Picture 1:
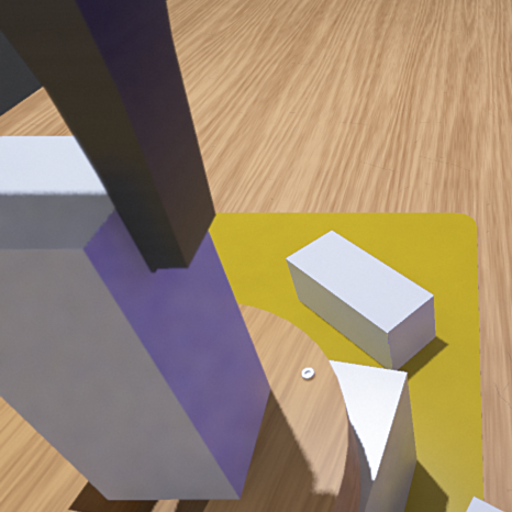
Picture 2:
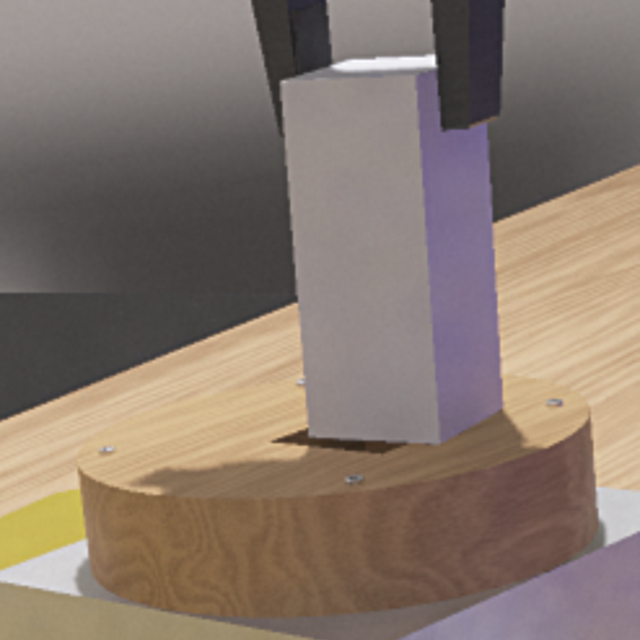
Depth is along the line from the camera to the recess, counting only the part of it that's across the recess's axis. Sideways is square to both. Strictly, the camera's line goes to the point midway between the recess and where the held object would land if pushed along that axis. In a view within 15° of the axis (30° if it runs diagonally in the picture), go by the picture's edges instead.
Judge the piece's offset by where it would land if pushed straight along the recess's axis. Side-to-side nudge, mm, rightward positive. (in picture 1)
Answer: -8 mm

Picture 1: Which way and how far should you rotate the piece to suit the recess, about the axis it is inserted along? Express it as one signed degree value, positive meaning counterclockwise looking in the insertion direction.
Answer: -12°

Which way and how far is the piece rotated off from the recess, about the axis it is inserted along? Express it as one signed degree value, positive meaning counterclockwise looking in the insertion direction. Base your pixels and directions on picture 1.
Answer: +12°
